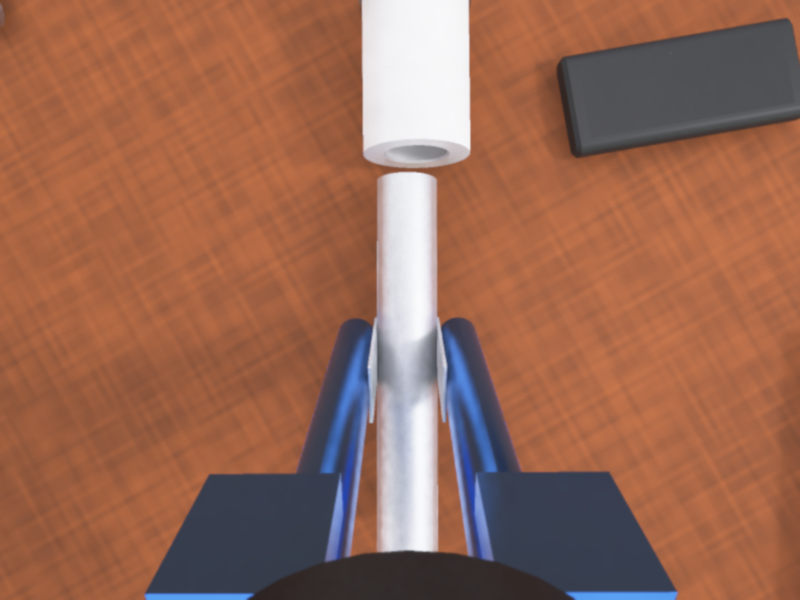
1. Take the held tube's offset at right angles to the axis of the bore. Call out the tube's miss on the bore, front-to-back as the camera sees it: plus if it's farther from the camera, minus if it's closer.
+2.6 mm
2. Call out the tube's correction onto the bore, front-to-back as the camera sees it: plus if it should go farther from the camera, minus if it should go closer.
-2.6 mm
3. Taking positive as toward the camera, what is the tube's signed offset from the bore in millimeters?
-2.6 mm
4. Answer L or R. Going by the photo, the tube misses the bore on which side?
L
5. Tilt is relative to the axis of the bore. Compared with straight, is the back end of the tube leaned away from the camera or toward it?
Toward the camera
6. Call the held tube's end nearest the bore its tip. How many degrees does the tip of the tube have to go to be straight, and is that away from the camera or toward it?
2°, toward the camera
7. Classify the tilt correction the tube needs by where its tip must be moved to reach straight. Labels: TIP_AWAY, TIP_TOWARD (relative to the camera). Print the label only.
TIP_TOWARD
